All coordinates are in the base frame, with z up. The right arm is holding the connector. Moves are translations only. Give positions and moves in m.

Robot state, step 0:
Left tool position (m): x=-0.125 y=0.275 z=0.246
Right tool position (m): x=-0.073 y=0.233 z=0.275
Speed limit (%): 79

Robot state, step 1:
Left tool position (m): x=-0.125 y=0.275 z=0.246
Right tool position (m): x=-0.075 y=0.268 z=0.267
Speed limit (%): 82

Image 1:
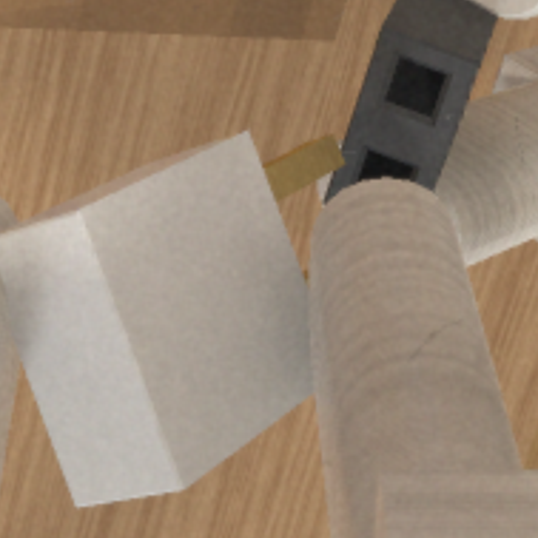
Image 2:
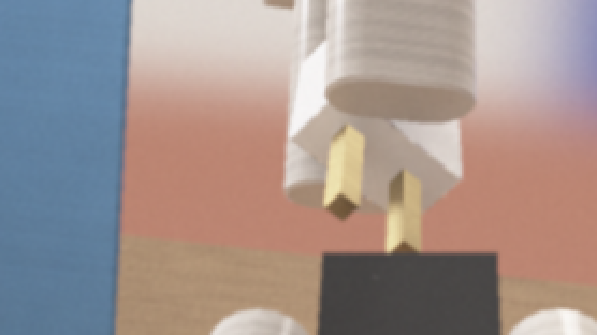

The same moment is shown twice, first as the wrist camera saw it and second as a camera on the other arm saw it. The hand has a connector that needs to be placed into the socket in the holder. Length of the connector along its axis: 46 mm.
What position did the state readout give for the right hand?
x=-0.075 y=0.268 z=0.267
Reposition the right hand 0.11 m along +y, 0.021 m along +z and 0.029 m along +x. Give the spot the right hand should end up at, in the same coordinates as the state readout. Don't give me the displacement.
x=-0.046 y=0.378 z=0.288
